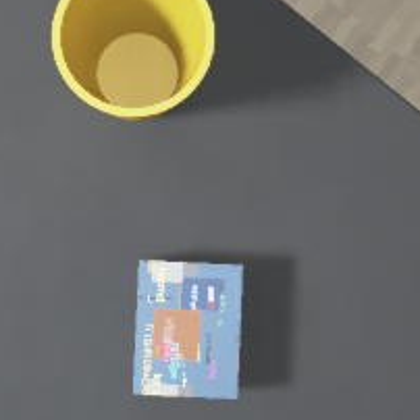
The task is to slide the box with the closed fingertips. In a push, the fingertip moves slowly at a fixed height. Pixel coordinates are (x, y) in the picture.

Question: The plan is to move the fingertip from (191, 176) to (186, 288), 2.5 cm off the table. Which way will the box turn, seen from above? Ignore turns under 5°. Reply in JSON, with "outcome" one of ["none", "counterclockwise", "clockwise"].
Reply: {"outcome": "none"}
